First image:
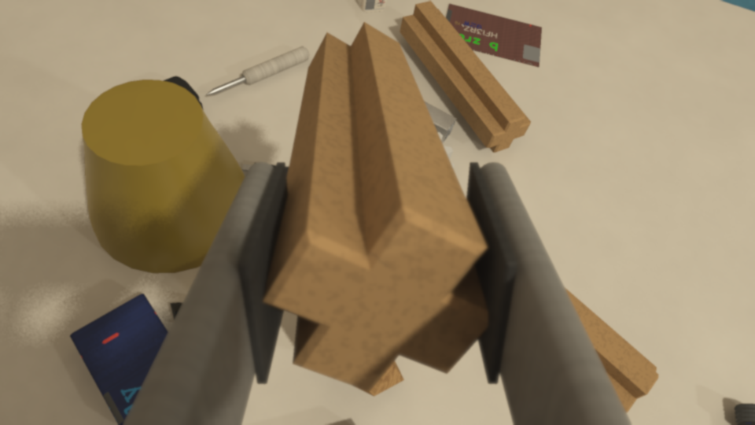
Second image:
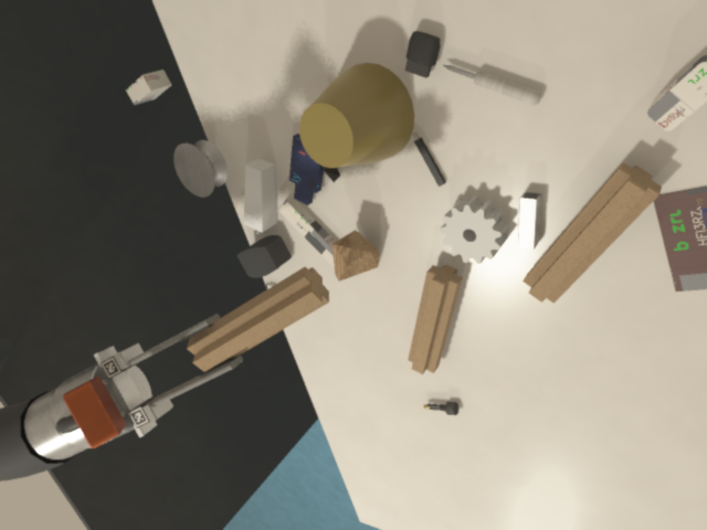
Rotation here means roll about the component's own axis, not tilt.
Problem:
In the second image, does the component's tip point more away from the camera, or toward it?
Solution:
Toward
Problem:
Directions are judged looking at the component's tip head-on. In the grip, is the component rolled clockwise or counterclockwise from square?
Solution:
Counterclockwise
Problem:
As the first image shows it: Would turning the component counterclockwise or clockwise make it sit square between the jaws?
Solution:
Counterclockwise
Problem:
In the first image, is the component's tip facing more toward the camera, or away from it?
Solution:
Away
